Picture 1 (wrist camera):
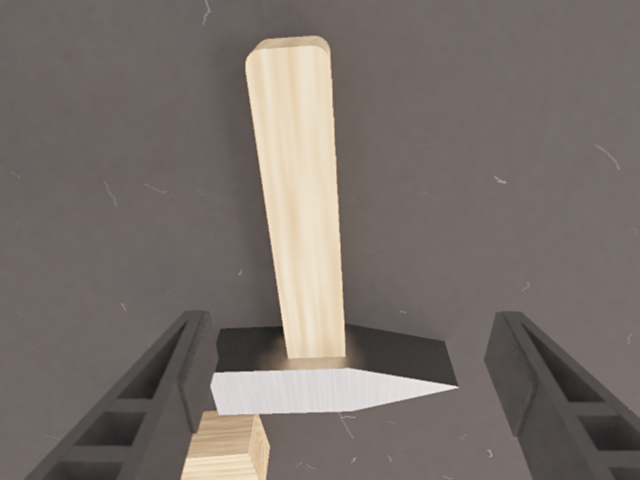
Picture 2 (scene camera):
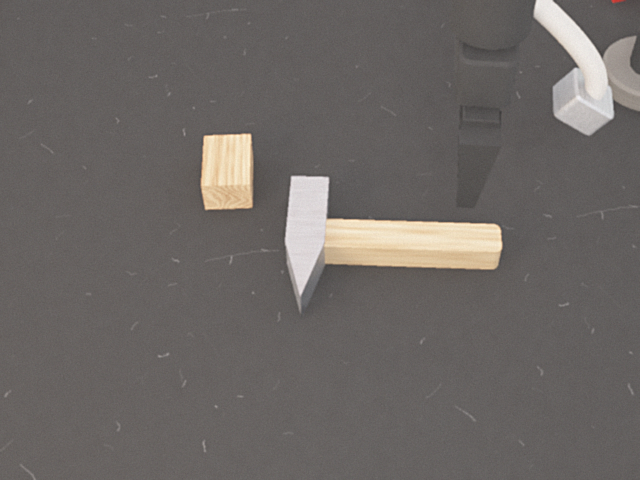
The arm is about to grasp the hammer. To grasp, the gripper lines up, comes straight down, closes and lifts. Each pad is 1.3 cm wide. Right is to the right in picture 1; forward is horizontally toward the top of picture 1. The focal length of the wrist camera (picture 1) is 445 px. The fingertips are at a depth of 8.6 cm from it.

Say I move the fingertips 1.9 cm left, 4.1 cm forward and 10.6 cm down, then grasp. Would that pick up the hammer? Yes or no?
No

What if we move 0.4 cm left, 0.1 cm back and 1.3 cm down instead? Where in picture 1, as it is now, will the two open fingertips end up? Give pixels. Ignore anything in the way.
[209, 298] and [451, 299]

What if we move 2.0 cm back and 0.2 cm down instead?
[227, 394] and [468, 396]
